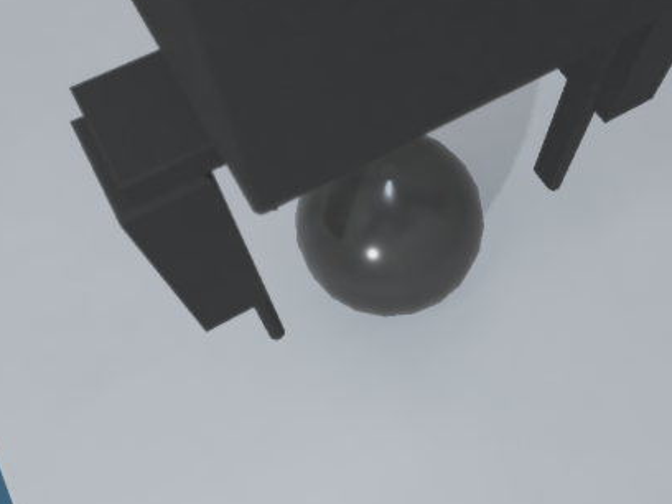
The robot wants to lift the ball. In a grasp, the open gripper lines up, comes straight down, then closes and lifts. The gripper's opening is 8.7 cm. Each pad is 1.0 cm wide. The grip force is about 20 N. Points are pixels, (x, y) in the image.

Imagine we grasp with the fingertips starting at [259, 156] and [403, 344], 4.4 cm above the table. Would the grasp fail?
Yes
